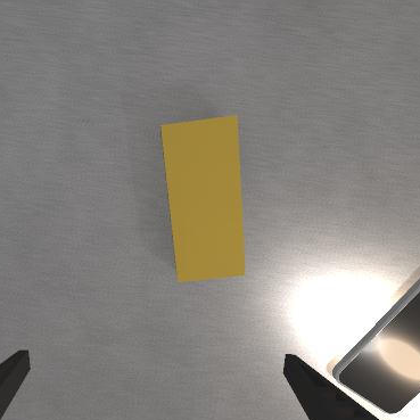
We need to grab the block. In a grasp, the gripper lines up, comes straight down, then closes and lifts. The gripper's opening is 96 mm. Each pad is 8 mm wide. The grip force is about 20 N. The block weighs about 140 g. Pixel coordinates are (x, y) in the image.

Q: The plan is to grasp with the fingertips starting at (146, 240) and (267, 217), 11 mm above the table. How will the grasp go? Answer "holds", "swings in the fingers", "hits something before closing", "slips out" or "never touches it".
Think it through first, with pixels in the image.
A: Way in: clear.
The fingers overlap it by 17 mm from their tips.
Width at the pads: 51 mm
Once gripped, the pads press on it head-on.
Weight: about 140 g
Center of mass: (202, 202), 22 mm horizontally from the middle of where it's gripped
The pads can hold that.
Answer: holds
